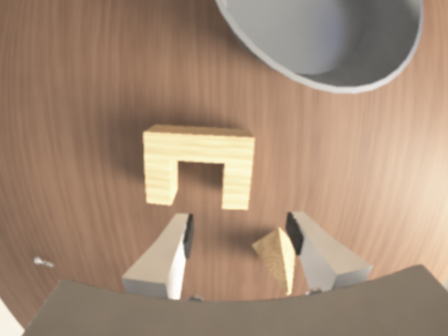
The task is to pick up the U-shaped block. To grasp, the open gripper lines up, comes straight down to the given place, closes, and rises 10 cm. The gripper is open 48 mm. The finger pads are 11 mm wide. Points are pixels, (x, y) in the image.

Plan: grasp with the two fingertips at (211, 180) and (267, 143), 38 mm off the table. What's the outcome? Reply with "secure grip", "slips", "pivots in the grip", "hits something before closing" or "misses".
misses
